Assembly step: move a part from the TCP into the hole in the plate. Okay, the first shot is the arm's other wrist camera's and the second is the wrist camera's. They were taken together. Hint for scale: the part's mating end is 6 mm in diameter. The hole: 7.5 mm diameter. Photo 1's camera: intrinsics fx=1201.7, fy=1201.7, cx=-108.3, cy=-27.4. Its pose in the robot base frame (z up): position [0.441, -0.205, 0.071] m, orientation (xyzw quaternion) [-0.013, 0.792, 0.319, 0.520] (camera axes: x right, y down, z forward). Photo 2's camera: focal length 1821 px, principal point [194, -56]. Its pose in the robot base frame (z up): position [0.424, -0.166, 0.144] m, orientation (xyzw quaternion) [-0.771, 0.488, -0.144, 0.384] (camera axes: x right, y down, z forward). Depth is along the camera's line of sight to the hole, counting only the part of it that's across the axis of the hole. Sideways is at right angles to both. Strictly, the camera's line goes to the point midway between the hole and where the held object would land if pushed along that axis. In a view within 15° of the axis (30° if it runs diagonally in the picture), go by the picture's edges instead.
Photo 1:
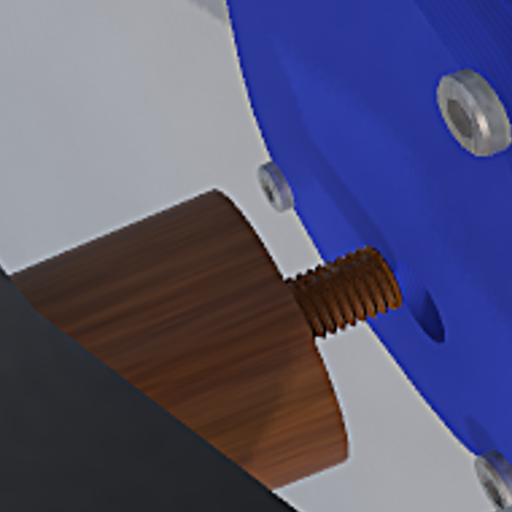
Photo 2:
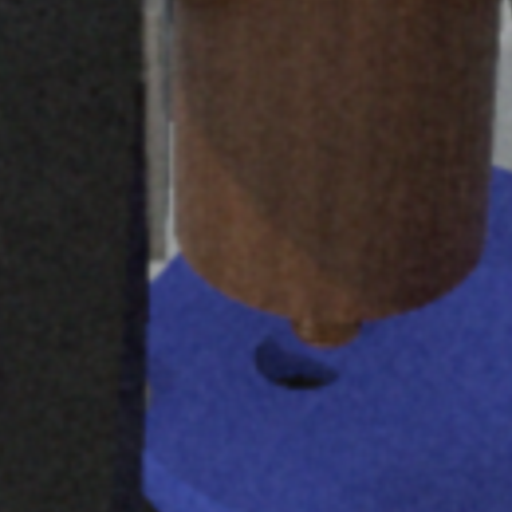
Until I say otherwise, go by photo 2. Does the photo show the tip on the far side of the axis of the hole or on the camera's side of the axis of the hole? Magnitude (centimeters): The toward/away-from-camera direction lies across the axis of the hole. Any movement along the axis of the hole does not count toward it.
far side, 0.26 cm
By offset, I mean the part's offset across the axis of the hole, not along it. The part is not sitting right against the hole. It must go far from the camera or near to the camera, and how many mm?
Near to the camera, by 2.6 mm.
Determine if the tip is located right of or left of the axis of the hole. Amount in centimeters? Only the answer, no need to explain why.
right, 0.20 cm
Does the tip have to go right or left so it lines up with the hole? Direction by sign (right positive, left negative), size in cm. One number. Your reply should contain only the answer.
-0.20
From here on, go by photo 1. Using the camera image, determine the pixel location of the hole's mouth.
[418, 301]
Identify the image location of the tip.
[384, 275]
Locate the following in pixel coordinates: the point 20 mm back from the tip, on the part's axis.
[175, 360]
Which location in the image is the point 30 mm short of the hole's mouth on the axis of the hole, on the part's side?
[97, 432]
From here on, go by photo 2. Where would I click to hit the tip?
[326, 326]
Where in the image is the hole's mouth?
[300, 358]
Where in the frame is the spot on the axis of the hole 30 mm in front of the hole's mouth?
[307, 40]
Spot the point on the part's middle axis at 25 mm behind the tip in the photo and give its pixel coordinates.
[333, 66]
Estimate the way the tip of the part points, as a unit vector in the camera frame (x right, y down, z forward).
[0.01, 0.88, 0.47]
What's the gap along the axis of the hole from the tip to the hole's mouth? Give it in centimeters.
0.12 cm
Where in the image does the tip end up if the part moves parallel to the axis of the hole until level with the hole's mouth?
[325, 338]
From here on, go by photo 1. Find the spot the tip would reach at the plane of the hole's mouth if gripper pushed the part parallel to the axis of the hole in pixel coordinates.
[396, 270]
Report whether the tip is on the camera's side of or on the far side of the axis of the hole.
far side
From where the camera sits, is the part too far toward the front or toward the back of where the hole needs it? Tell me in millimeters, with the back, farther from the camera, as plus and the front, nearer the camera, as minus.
+1.4 mm
